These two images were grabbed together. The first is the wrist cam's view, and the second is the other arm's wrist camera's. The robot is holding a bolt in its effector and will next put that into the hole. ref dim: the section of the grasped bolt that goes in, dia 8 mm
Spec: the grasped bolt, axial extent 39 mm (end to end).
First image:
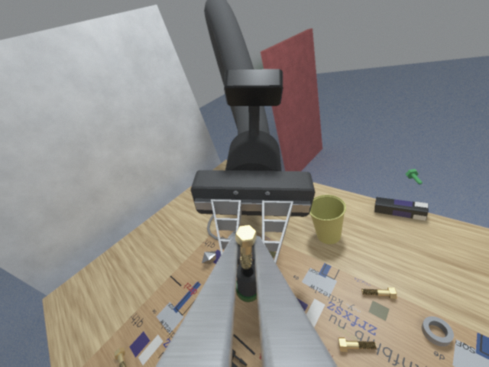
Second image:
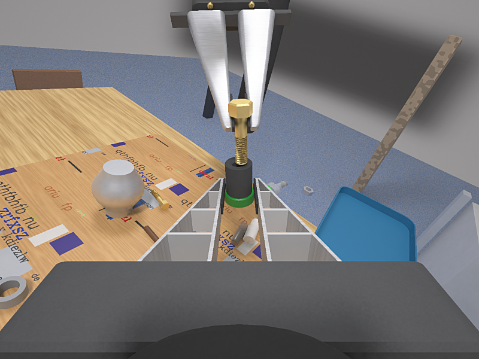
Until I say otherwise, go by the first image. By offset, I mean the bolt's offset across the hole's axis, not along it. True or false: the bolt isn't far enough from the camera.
False
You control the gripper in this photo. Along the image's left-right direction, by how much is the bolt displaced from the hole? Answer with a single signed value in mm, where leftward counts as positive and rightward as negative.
+2 mm
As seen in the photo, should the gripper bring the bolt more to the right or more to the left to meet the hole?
It should bring it more to the right.
